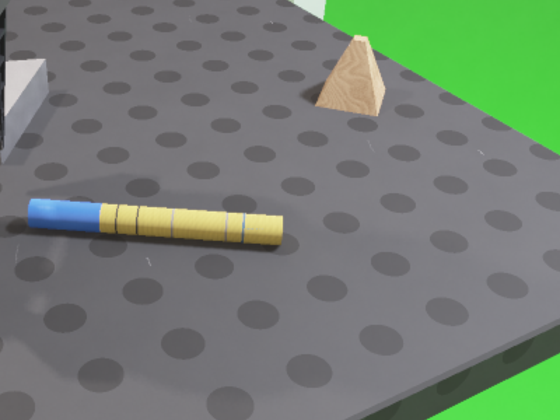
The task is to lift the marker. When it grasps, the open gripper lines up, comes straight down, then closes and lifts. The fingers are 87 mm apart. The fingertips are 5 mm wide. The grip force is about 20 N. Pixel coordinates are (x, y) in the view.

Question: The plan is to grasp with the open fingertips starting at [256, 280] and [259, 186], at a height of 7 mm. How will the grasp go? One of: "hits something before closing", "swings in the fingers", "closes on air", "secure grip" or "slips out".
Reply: secure grip
